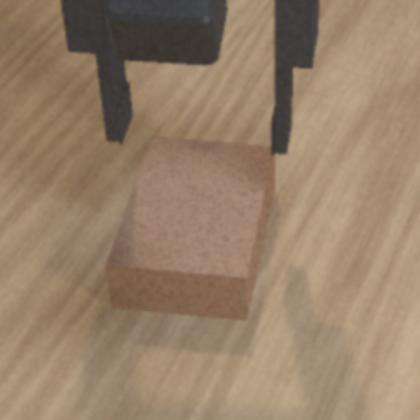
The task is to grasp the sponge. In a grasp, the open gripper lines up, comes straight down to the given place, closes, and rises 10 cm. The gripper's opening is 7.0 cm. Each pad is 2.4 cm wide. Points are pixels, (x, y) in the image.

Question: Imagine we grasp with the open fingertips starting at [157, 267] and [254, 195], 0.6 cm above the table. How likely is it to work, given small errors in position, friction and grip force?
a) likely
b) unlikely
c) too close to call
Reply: b
